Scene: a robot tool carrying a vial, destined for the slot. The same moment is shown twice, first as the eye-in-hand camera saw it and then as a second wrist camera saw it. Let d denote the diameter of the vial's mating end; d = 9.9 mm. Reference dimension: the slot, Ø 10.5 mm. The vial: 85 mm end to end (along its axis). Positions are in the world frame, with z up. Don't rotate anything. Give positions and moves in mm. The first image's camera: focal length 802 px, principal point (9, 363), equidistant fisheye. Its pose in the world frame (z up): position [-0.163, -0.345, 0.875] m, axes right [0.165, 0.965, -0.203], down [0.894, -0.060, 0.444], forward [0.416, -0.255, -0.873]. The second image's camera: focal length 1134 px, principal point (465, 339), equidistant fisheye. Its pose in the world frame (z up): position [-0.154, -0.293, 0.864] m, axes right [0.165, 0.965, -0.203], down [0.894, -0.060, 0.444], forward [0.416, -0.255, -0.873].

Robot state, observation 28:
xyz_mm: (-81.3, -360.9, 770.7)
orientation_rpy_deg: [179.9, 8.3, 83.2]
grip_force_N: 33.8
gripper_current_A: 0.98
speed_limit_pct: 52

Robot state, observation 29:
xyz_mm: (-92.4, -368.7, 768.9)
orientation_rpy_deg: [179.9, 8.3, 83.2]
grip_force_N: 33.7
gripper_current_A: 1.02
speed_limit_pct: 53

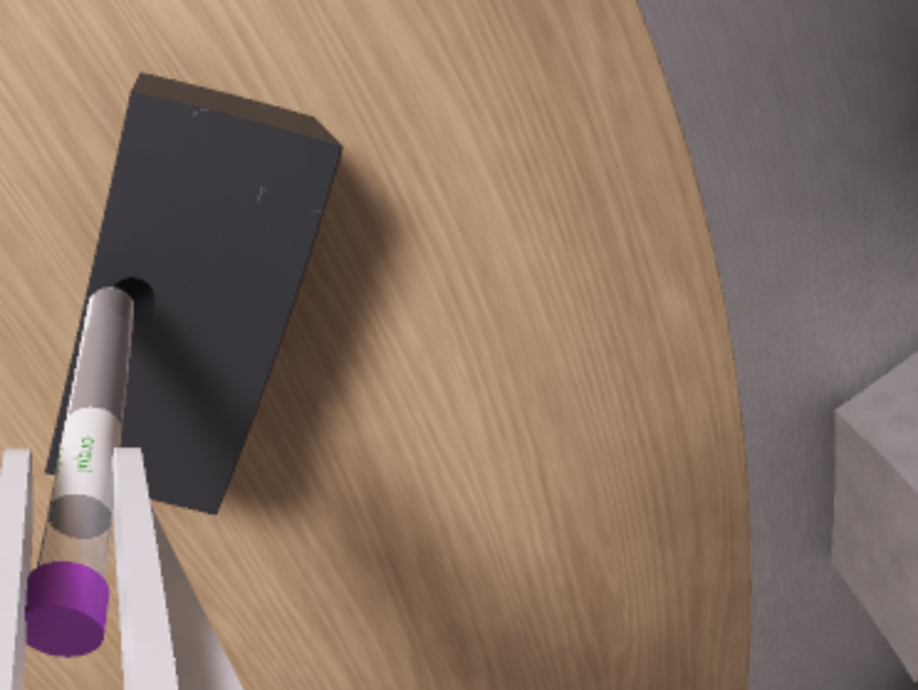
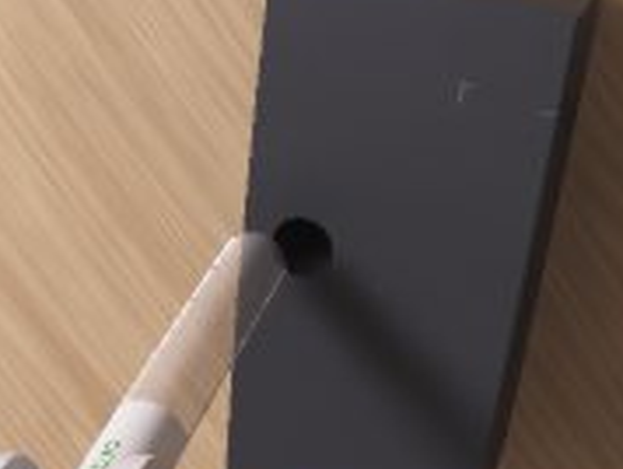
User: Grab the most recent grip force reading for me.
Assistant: 33.7 N

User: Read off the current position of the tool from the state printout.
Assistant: (-92.4, -368.7, 768.9)

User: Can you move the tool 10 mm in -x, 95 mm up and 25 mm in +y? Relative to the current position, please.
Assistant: (-10.0, 25.0, 95.0)

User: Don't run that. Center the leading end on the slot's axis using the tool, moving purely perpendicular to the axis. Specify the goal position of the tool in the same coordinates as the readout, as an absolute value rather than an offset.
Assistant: (-89.9, -365.0, 768.9)
